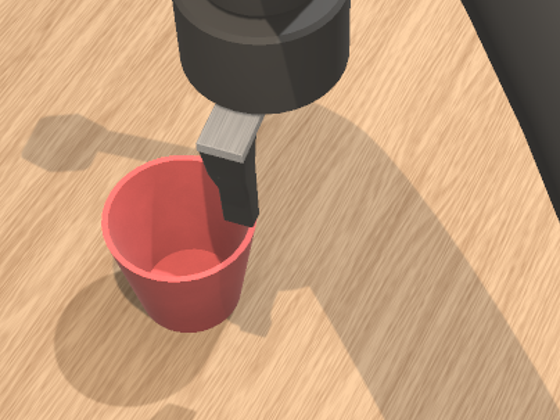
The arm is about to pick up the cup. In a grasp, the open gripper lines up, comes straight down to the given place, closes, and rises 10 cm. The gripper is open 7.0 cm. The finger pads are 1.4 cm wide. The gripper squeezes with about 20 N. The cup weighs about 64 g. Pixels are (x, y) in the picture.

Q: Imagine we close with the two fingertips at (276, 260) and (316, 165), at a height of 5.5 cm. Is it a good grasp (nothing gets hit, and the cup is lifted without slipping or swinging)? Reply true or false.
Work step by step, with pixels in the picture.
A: Way in: clear.
Between the pads: nothing. They close 0.5 cm to the side of it.
Answer: false
